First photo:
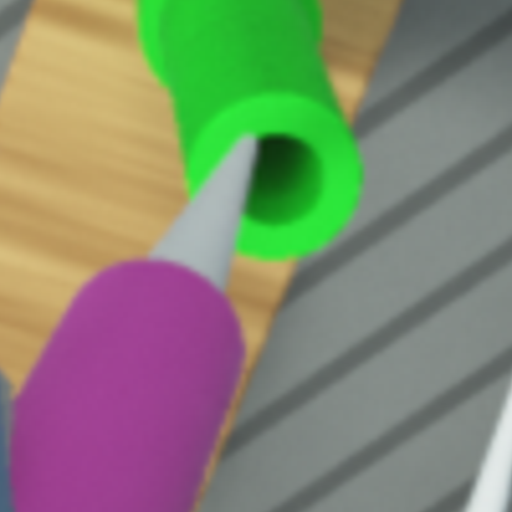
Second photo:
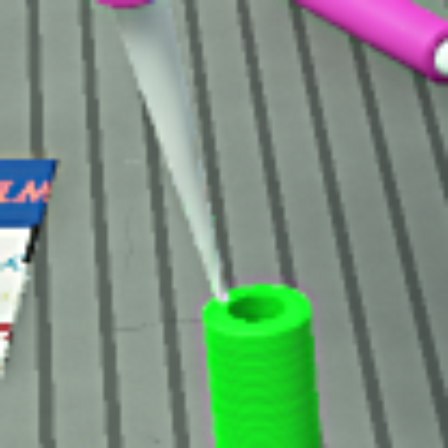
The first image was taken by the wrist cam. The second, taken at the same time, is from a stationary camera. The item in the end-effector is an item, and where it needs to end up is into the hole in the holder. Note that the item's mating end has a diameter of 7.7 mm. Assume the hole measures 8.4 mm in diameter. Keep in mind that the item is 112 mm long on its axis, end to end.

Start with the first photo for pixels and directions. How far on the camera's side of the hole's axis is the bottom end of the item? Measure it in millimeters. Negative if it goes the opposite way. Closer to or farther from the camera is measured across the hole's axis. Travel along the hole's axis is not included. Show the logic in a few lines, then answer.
The first photo: tip at (247, 144), hole at (275, 180)
The second photo: tip at (222, 299), hole at (256, 308)
Let g be the gap along the axis, d the offset away from the first photo's camera, and s the offset to the right in the first photo
s ≈ -1.5 mm
In the first photo it looks -3.5 mm out along the axis: 0.32 g + 0.95 d + 0.01 s = -3.5
In the second photo it looks 1.6 mm out along the axis: 0.89 g - 0.15 d + 0.43 s = 1.6
Solving: g = 1.8 mm, d = -4.3 mm
Answer: 4.3
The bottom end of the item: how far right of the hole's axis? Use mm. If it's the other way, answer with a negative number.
-1.5
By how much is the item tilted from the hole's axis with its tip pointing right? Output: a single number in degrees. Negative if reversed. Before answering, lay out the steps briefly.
Tip at (247, 144)
50 mm back along its center line: (155, 340)
If it were straight, that would be at (307, 369)
The difference has a component of 138.6 px left
At about 15.22 px/mm, that's 138.6 / 15.22 = 9.1 mm
Its back end leans asin(9.1 / 50) = 10° that way, so its tip points right
Answer: 10
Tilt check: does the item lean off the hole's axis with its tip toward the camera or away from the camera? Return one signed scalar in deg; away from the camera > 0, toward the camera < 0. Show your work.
Tip at (247, 144)
50 mm back along its center line: (155, 340)
If it were straight, that would be at (307, 369)
The difference has a component of 62.2 px toward the camera
At about 14.08 px/mm, that's 62.2 / 14.08 = 4.4 mm
Its back end leans asin(4.4 / 50) = 5° that way, so its tip points away from the camera
Answer: 5
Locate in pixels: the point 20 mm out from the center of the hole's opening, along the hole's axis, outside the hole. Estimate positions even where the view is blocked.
(298, 259)
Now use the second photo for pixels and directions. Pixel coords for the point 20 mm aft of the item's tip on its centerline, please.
(189, 180)
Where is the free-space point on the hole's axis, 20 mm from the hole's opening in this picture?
(245, 176)
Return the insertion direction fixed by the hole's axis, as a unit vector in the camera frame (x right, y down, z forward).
[-0.01, 0.86, 0.52]
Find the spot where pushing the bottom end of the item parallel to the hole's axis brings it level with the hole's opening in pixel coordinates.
(223, 310)
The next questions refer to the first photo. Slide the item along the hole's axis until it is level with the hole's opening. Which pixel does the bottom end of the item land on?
(246, 138)
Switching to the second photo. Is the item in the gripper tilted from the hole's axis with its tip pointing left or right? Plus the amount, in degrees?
8° right
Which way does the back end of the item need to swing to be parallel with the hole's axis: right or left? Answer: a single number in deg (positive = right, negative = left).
8
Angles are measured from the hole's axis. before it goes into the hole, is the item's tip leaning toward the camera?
no
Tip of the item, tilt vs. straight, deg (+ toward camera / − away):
-8°
